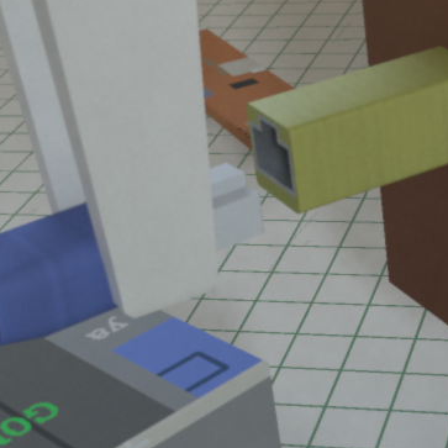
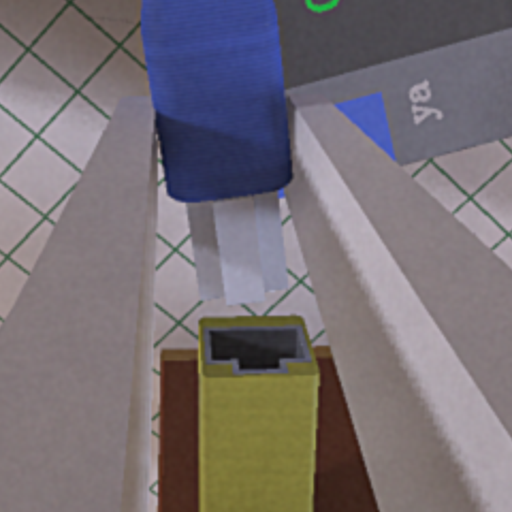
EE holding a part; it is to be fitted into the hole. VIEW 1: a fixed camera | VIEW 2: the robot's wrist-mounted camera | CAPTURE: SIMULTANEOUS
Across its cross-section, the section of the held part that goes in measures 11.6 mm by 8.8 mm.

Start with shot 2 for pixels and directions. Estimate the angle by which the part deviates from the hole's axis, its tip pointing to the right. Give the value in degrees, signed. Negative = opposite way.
7
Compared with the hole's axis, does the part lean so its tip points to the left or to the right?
right
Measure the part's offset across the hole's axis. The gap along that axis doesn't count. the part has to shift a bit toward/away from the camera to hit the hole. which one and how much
toward, 4.2 mm
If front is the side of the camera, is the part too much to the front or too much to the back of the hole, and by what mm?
Too much to the back, 4.2 mm.
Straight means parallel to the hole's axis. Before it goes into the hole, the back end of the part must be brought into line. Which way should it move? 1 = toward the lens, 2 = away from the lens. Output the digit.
2
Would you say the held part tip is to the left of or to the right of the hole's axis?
left
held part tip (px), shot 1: (241, 200)
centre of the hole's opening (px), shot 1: (272, 158)
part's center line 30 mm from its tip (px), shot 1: (60, 269)
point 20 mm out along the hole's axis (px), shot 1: (150, 197)
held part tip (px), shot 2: (242, 282)
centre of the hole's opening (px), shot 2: (255, 344)
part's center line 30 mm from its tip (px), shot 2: (214, 67)
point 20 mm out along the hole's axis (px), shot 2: (258, 204)
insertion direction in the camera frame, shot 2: [0.01, 0.95, 0.31]
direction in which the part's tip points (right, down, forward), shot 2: [0.14, 0.94, 0.33]
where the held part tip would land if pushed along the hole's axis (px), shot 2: (241, 326)
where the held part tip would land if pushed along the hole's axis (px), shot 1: (280, 187)
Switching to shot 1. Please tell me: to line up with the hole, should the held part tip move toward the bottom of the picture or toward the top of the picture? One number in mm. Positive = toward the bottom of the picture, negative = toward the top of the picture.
-4.6
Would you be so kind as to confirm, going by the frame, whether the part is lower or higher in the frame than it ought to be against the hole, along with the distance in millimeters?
Lower, 4.6 mm
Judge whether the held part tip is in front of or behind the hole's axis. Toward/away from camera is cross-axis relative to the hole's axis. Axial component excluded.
behind
